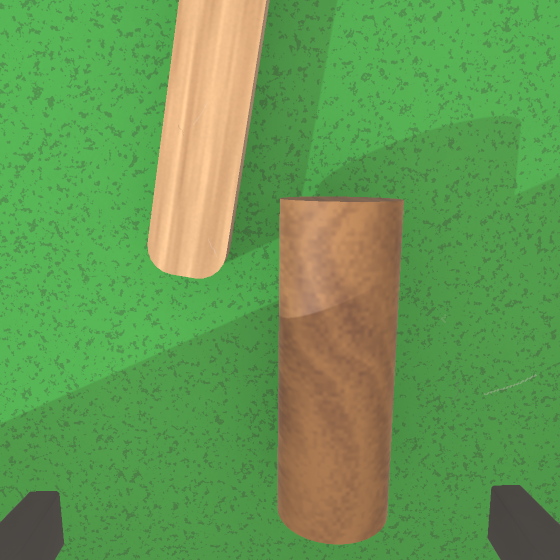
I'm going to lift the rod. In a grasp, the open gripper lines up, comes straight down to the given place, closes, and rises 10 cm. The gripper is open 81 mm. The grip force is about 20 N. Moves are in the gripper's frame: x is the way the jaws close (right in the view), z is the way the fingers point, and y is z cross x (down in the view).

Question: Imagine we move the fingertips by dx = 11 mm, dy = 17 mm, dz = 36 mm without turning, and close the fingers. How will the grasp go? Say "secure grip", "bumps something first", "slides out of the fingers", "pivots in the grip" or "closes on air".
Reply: secure grip
